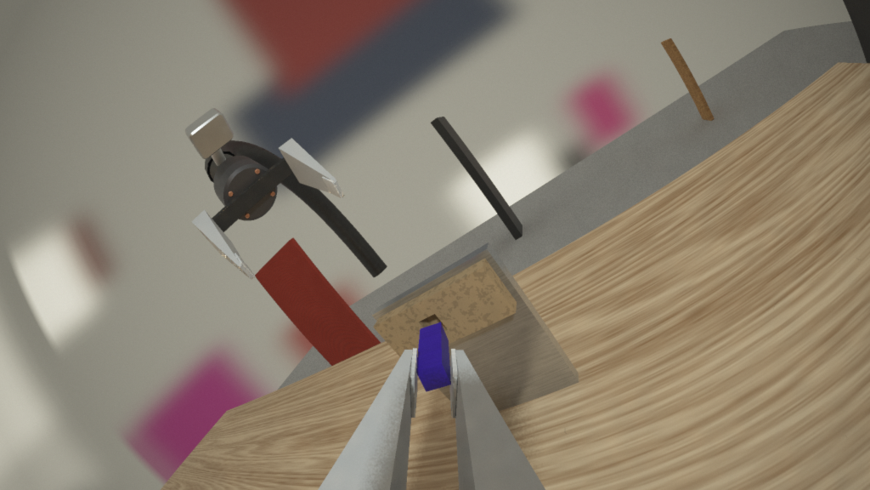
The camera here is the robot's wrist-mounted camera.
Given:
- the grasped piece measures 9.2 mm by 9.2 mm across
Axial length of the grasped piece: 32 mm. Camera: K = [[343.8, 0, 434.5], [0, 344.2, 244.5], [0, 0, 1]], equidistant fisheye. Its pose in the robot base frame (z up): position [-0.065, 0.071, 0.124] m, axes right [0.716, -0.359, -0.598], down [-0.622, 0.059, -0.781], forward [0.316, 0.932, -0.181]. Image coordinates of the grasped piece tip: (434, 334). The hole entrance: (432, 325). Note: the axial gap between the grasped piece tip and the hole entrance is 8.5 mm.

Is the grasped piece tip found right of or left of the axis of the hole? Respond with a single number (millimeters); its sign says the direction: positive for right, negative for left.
2.0
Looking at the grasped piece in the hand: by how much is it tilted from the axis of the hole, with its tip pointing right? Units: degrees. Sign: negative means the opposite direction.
-10
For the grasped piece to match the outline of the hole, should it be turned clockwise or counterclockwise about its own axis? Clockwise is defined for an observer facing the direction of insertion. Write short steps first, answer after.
Across its tip, its midline runs from (424, 337) to (444, 331)
Matched to the hole, that would run from (425, 340) to (443, 328)
So it's rolled about 16° clockwise
Answer: Counterclockwise
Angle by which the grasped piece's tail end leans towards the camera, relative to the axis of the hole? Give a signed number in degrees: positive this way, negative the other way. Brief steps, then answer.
Tip at (434, 334)
30 mm back along its center line: (433, 375)
If it were straight, that would be at (413, 385)
The difference has a component of 14.0 px towards the camera
At about 1.87 px/mm, that's 14.0 / 1.87 = 7.5 mm
Its tail end leans asin(7.5 / 30) = 14° that way, so its tip points away from the camera
Answer: 14
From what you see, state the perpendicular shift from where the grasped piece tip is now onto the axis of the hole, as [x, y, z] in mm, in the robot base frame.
[-2.5, 2.5, 0.0]
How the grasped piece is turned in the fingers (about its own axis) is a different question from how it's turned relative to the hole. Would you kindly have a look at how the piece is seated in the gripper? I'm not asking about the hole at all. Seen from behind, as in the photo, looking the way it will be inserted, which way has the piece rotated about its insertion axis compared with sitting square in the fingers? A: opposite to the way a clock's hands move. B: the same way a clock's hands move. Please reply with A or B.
A
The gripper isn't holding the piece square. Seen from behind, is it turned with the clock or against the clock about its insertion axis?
It's turned against the clock.
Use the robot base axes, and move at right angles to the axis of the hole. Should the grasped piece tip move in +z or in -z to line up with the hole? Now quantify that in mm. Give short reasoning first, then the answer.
Move right ≈ -2.0 mm, along [0.40, -0.39, -0.83]
Move away from the camera ≈ 2.9 mm, along [-0.59, 0.58, -0.56]
z: -2.0 × -0.83 + 2.9 × -0.56 = 0.0 mm
Answer: 0.0 mm
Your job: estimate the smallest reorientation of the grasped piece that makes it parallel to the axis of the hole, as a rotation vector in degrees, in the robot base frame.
[0, 0, -18]
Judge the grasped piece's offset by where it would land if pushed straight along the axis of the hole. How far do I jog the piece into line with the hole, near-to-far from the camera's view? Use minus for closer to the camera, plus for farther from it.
+2.9 mm
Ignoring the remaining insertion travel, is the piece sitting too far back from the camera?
No.
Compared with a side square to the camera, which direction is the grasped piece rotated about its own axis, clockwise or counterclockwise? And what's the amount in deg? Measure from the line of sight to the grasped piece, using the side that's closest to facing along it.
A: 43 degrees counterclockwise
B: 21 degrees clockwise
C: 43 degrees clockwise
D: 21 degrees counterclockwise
D
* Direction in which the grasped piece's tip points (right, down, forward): [0.00, -0.23, 0.97]
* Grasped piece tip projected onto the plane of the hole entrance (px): (439, 322)
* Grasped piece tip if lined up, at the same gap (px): (427, 337)
